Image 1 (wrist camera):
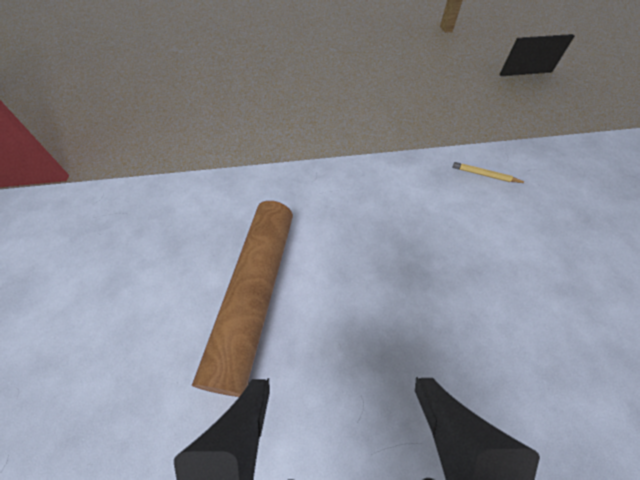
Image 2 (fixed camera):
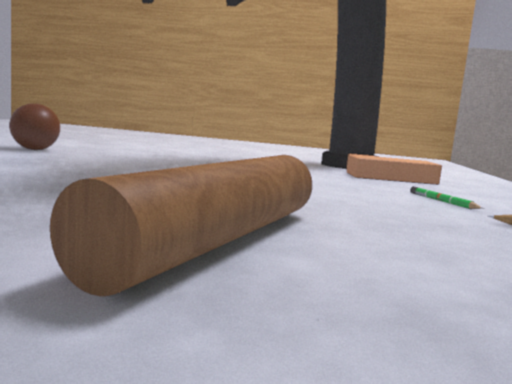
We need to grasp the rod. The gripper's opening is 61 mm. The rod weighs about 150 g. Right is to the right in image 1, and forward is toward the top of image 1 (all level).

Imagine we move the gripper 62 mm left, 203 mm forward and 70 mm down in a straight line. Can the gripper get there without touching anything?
Yes
